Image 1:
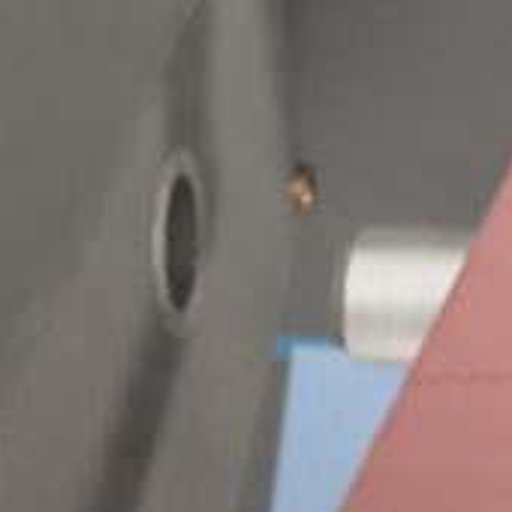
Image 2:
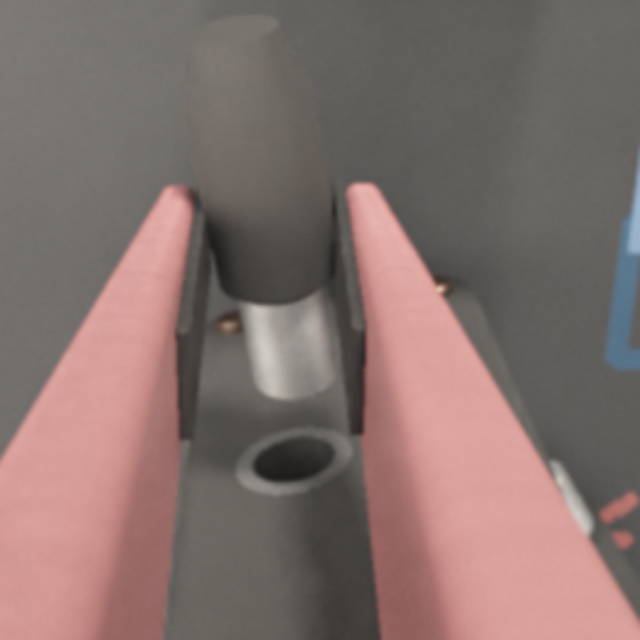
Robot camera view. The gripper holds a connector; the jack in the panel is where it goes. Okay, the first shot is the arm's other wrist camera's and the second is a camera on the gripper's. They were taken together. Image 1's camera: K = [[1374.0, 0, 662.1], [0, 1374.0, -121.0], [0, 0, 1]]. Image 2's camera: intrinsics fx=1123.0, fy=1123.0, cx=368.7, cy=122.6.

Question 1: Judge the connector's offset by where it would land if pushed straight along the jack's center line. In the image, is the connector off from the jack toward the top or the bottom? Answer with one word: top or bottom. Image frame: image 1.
bottom
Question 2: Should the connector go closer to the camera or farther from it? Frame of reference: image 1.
Farther
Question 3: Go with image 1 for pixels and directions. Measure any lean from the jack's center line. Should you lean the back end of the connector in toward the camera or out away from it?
away
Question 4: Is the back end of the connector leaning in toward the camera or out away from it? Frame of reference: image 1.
toward
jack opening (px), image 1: [181, 241]
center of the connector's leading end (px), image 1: [343, 294]
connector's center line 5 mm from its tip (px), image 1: [413, 295]
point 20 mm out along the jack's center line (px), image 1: [462, 220]
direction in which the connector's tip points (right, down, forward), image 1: [-1.00, -0.01, 0.05]
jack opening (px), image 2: [293, 459]
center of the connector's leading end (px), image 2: [299, 381]
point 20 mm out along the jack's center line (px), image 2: [264, 298]
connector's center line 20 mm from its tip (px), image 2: [269, 219]
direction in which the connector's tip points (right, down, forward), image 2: [0.12, 0.91, 0.40]
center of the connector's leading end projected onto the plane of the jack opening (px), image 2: [316, 476]
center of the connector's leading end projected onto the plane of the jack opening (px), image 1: [173, 307]
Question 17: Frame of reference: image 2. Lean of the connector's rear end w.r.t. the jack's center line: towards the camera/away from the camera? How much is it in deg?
9 degrees towards
